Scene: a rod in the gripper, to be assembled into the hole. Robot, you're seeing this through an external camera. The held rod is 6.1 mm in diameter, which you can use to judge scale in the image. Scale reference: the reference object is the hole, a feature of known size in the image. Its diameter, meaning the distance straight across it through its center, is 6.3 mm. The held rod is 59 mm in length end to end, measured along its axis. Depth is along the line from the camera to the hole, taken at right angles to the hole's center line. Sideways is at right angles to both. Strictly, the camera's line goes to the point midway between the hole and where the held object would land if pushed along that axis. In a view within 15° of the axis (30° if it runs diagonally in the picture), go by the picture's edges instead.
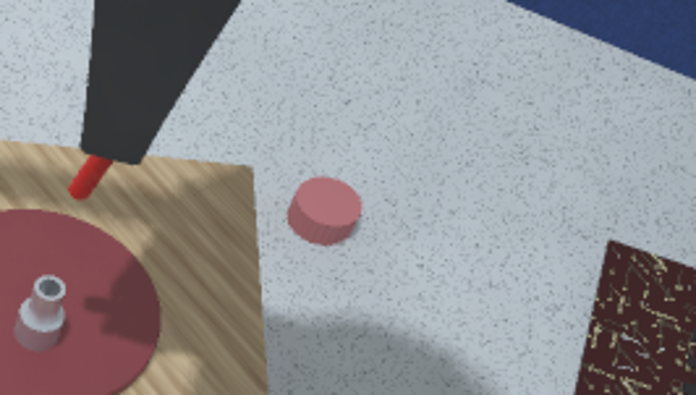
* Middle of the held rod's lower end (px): (79, 190)
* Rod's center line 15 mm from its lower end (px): (97, 163)
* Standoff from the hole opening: 40.8 mm
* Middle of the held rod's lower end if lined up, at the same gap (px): (76, 198)
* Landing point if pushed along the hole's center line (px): (52, 280)
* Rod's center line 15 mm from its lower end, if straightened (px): (90, 153)

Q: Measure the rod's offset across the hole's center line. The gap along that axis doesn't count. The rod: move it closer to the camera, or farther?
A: Closer

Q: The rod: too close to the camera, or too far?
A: Too far

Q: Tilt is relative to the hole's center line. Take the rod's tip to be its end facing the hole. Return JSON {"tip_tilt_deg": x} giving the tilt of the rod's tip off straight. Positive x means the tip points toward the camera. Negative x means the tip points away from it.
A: {"tip_tilt_deg": -9}

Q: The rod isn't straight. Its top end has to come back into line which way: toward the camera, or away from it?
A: away

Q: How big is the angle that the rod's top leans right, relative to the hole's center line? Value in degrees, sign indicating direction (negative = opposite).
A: 10

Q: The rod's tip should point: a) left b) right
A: b
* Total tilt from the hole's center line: 13°
